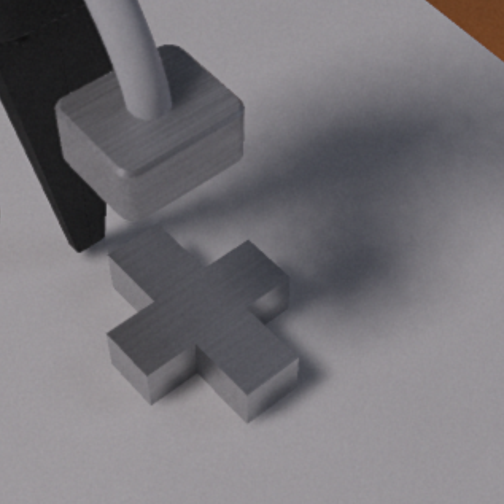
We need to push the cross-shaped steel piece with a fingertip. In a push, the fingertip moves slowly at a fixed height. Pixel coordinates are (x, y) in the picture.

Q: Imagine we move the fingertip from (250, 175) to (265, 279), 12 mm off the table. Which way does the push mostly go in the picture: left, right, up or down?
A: down

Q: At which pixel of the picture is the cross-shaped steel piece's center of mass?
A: (200, 320)

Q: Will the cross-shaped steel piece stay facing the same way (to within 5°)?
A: No
